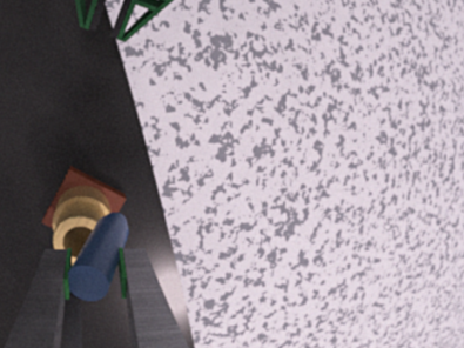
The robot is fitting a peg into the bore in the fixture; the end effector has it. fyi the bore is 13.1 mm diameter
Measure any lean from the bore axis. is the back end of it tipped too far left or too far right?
left
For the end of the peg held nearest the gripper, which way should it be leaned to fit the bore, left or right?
right
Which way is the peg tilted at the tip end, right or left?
Right
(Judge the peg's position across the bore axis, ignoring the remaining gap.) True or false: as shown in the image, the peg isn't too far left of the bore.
True
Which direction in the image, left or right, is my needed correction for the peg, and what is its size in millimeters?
Left, 12.6 mm
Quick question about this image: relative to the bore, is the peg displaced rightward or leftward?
It's displaced rightward.
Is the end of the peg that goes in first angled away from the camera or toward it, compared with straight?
toward
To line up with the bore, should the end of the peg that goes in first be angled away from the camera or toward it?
away
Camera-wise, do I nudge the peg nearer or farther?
farther
